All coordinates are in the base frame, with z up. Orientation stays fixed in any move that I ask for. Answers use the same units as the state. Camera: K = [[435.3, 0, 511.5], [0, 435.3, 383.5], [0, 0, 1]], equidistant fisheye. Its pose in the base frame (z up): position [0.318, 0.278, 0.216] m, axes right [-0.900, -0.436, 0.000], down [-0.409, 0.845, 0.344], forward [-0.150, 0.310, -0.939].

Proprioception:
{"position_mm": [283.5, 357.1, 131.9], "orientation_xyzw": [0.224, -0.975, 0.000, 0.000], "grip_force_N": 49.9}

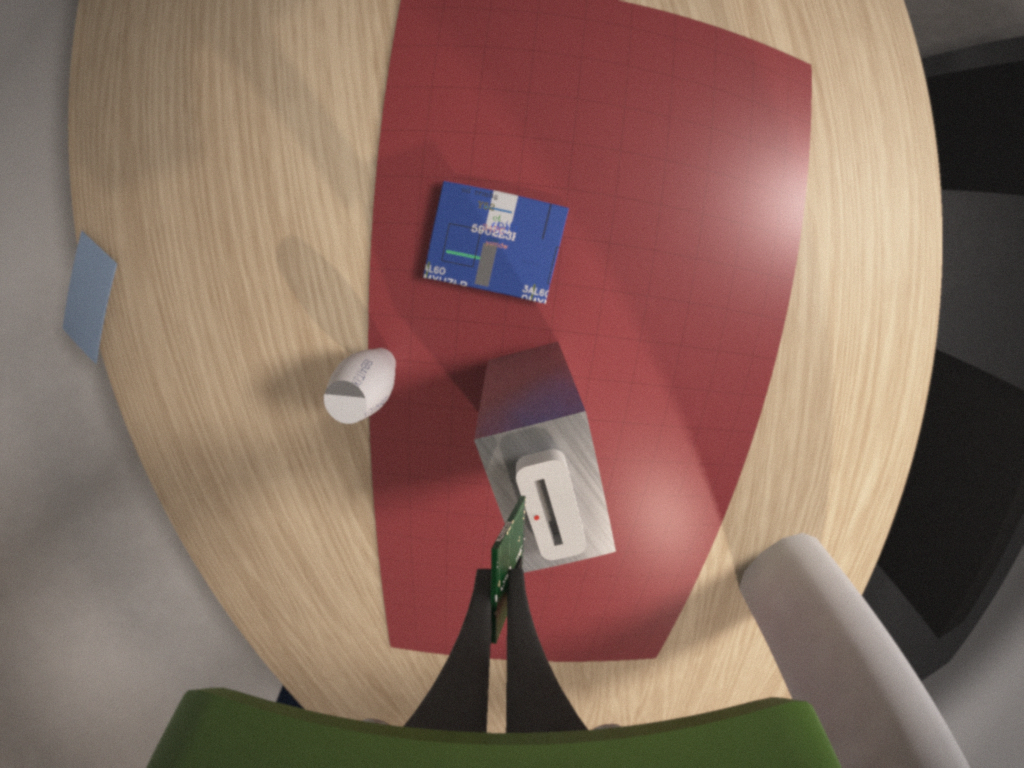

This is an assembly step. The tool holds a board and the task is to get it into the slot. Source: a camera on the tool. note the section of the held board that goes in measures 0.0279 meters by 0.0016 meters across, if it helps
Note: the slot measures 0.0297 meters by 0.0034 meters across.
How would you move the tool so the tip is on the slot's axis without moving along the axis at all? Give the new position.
[275.9, 351.0, 131.9]
